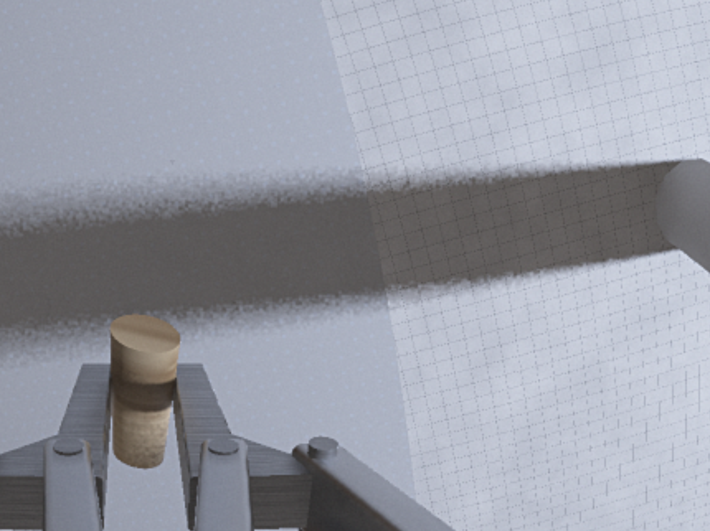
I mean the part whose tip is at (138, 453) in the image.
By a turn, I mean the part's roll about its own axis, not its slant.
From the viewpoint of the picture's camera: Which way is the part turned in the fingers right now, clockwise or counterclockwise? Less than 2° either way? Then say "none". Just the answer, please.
clockwise
